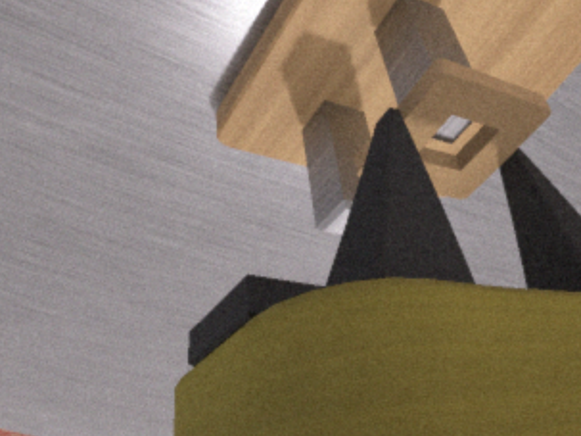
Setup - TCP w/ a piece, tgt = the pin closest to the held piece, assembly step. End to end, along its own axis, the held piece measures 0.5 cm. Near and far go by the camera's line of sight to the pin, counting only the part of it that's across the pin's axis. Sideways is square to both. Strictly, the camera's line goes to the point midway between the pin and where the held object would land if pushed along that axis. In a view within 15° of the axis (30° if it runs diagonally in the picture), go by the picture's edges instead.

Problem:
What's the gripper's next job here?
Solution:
It's lined up and straight, so push it straight on.
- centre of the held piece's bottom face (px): (450, 128)
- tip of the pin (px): (449, 122)
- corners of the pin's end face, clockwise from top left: (445, 100), (481, 112), (452, 143), (416, 133)
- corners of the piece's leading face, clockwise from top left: (437, 55), (546, 95), (459, 184), (351, 159)
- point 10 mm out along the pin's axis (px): (461, 157)
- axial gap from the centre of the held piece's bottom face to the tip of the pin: 1.6 mm
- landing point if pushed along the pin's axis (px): (448, 123)
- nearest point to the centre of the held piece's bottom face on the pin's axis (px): (451, 128)
